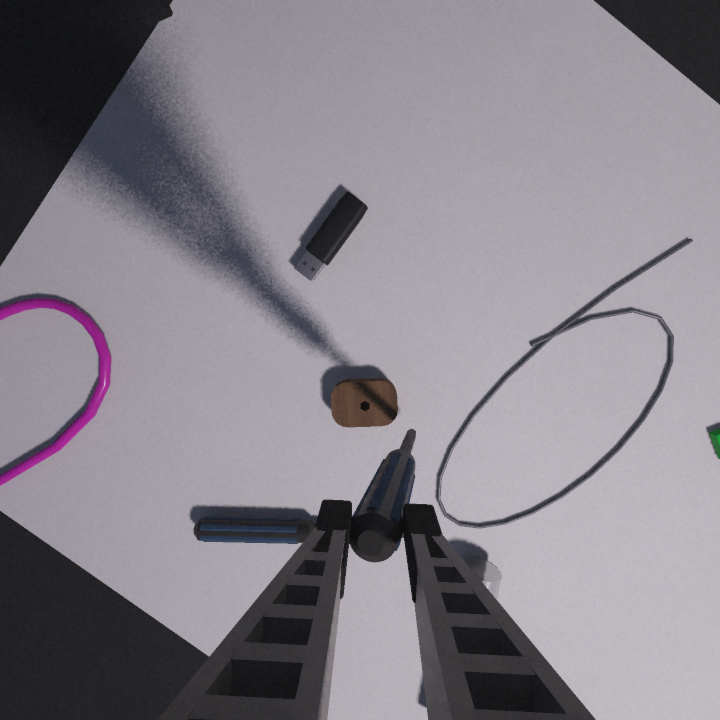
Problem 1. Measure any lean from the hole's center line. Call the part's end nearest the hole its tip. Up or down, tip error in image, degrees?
Down 4°
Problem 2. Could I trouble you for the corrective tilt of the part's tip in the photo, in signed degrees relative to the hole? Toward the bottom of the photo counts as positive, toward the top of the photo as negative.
-4°
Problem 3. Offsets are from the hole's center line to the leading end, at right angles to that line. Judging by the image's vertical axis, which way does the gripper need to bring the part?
Up
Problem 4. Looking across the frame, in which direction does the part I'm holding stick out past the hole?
To the right.
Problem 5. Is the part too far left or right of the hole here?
right
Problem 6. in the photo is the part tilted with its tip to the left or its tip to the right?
right
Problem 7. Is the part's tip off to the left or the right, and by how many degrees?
The right, 10°
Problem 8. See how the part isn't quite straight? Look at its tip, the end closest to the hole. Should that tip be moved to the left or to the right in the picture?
Left
